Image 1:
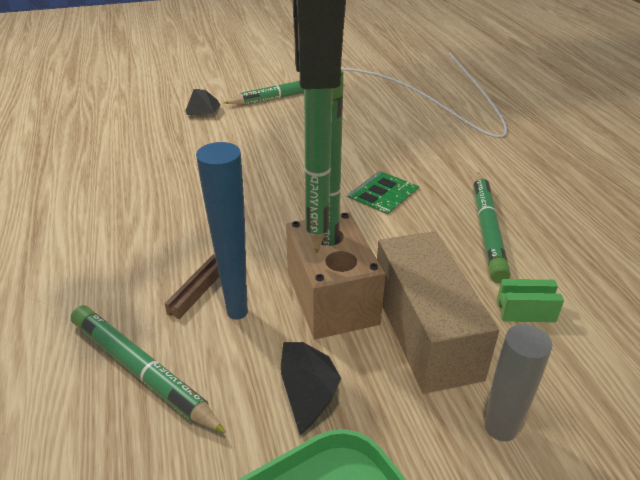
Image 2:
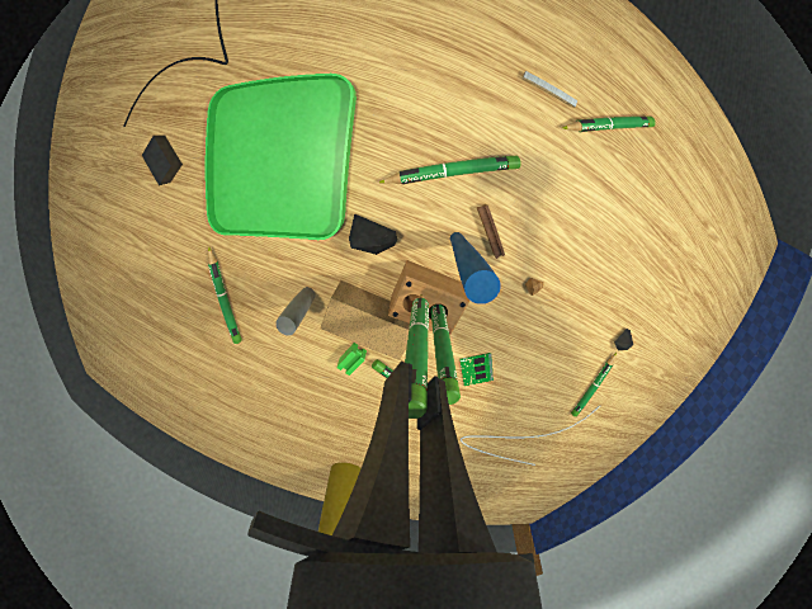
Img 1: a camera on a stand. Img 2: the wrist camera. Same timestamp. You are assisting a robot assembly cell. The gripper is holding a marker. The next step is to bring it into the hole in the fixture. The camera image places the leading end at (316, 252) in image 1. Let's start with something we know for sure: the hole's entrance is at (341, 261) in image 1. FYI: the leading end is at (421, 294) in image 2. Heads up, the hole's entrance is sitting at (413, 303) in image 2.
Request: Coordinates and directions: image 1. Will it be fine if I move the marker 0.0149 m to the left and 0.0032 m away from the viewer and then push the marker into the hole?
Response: Not yet. That move goes the wrong way. Swing the marker's tail end 4° away from the viewer, pivoting on its leading end. Shift the marker 0.0149 m to the right and 0.0032 m away from the viewer. Then push it straight in.
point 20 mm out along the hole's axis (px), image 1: (342, 235)
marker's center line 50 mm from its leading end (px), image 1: (317, 185)
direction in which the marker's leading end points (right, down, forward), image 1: [-0.01, 0.74, 0.67]
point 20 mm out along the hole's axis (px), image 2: (413, 314)
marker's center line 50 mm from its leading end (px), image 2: (419, 323)
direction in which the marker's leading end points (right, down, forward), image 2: [0.05, -0.44, 0.90]
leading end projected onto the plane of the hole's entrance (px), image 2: (421, 290)
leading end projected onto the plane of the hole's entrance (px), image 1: (316, 264)

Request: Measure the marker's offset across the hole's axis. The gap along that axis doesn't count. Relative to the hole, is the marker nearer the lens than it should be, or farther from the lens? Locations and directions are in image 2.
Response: Nearer

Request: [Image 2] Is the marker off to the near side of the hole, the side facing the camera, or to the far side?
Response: near

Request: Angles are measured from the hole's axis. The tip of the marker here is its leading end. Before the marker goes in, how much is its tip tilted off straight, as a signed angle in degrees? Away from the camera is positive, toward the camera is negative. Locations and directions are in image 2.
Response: +2°

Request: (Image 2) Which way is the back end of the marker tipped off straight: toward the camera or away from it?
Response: The back end is tipped toward the camera.
